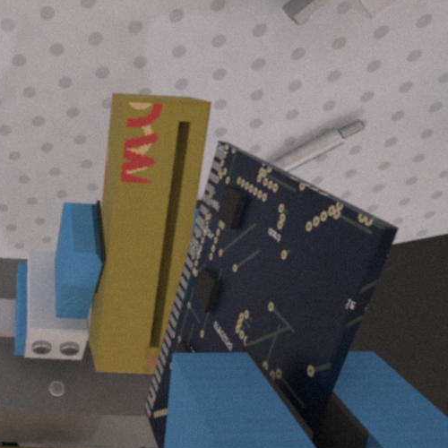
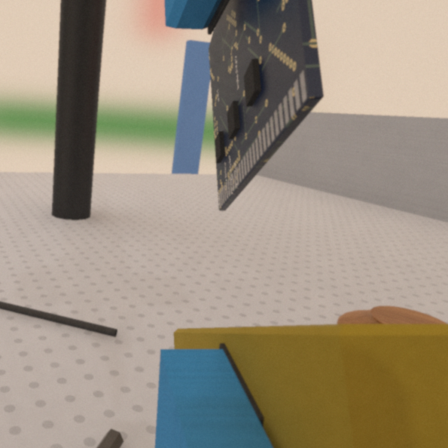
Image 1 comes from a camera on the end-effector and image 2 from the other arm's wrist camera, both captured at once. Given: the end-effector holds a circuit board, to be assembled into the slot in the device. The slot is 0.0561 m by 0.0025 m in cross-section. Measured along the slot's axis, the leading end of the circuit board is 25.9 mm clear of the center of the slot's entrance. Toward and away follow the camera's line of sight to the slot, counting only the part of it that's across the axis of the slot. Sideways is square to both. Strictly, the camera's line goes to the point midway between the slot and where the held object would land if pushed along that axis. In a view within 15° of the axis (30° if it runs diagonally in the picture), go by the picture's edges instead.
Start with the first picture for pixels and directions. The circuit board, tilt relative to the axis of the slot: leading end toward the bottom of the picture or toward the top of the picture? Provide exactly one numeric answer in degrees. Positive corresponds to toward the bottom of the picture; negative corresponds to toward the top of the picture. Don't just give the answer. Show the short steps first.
Leading end at (182, 285)
20 mm back along its center line: (221, 345)
If it were straight, that would be at (222, 341)
The difference has a component of 3.9 px toward the bottom of the picture
At about 5.97 px/mm, that's 3.9 / 5.97 = 0.7 mm
Its back end leans asin(0.7 / 20) = 2° that way, so its leading end points toward the top of the picture
So: -2
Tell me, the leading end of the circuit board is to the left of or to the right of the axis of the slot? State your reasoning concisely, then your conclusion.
Leading end at (182, 285), slot at (168, 241)
Gap along the axis ≈ 25.9 mm
Pushed straight in, it lands at (148, 239)
Its miss has a component of 20.0 px to the left
Scale that way ≈ 4.27 px/mm
Offset = 20.0 / 4.27 = 4.7 mm
So: Left
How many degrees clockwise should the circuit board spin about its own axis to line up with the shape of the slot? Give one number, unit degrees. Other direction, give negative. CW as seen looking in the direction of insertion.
-6
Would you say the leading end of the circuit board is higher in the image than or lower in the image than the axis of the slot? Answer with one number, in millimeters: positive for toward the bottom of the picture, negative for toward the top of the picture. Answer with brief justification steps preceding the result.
Leading end at (182, 285), slot at (168, 241)
Gap along the axis ≈ 25.9 mm
Pushed straight in, it lands at (148, 239)
Its miss has a component of 2.5 px toward the top of the picture
Scale that way ≈ 4.04 px/mm
Offset = 2.5 / 4.04 = 0.6 mm
So: -0.6
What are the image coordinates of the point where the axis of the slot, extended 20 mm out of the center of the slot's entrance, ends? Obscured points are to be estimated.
(196, 276)
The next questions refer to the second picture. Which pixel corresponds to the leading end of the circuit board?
(253, 174)
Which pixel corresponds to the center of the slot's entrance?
(298, 327)
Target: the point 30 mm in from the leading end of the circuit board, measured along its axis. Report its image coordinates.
(240, 21)
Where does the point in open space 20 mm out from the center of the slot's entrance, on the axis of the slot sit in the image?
(284, 206)
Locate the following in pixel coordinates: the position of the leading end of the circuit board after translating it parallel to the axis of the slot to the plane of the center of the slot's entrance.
(267, 327)
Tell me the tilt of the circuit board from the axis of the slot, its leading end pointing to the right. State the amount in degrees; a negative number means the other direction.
-1
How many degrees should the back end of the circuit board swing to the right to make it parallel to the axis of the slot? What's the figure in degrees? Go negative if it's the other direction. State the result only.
-1
